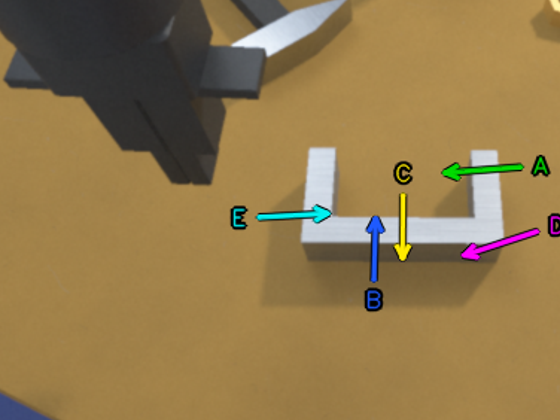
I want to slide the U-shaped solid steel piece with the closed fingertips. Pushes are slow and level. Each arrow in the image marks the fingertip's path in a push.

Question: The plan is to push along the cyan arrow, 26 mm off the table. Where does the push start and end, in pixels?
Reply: From (259, 217) to (327, 213)

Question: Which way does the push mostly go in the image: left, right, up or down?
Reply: right

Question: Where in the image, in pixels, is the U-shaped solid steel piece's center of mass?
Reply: (402, 219)

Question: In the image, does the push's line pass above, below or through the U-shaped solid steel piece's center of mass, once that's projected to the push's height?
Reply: Through it

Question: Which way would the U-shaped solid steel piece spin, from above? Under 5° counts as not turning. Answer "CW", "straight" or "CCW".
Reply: straight
